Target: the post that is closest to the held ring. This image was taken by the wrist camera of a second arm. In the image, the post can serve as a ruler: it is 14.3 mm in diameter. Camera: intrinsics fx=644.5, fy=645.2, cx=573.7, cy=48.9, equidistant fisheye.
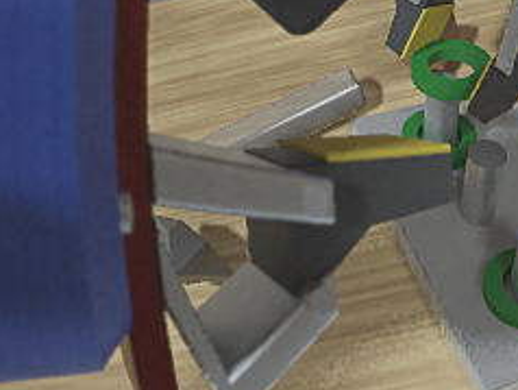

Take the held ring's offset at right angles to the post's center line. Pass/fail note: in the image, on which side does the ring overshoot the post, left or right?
Right
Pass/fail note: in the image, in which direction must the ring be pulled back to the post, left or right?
Left
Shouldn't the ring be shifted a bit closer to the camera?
Yes
